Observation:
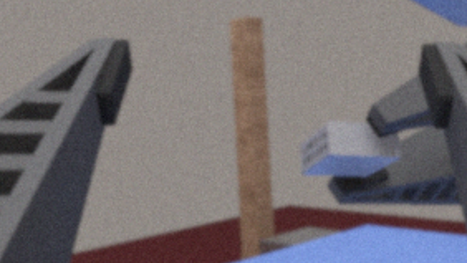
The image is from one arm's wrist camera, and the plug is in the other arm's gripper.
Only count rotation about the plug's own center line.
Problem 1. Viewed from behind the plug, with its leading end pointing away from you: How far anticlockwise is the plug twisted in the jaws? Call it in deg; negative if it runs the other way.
+22
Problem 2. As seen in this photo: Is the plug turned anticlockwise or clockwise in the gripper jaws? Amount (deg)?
22 deg clockwise
